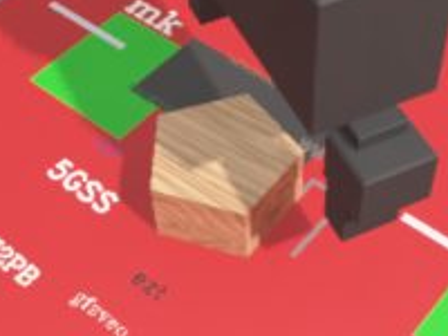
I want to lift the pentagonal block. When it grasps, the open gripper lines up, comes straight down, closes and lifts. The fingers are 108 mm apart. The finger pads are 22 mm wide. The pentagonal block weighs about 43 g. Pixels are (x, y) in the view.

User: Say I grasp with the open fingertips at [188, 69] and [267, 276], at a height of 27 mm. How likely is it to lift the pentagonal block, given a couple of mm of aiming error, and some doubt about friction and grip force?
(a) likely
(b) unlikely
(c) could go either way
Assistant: c
